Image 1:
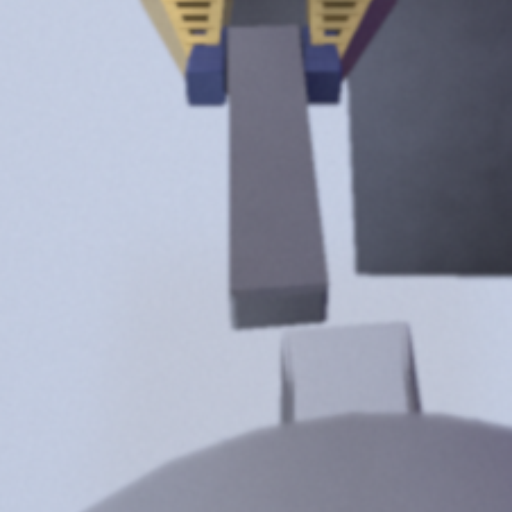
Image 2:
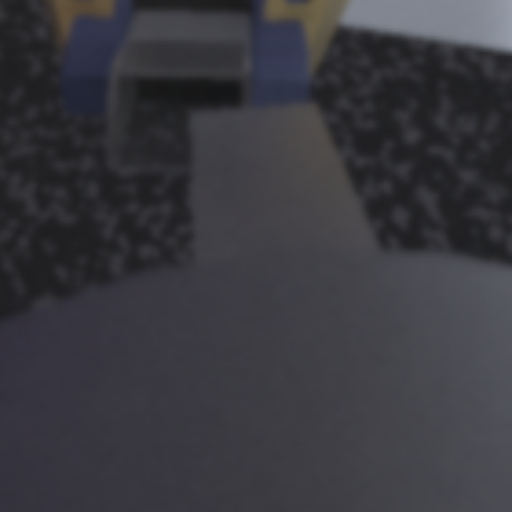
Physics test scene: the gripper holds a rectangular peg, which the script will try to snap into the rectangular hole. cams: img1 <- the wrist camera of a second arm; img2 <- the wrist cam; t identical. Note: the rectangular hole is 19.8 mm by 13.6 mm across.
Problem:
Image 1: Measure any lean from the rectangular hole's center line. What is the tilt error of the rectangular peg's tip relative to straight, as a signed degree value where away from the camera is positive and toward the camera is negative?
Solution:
+4.3°

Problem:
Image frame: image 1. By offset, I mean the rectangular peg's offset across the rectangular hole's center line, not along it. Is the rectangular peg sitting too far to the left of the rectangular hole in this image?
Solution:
Yes

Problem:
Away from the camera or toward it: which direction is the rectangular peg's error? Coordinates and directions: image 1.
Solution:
Away from the camera.

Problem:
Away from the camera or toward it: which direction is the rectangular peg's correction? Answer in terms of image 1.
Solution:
Toward the camera.

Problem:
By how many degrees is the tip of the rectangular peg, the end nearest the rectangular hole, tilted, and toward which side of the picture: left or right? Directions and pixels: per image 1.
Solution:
3.5° to the right
